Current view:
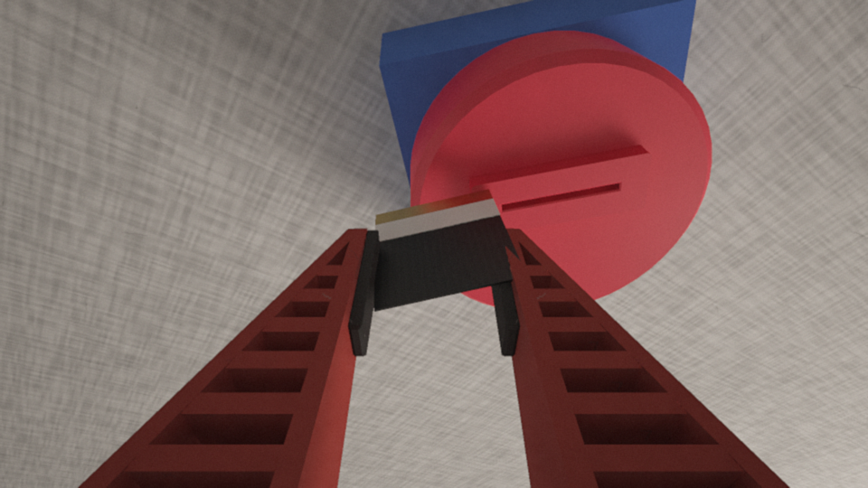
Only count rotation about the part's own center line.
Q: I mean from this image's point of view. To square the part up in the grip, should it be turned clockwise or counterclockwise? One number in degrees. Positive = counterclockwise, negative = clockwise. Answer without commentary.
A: -11.4
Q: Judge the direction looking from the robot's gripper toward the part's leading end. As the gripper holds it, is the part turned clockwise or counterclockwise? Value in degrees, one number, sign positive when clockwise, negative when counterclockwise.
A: -11.4
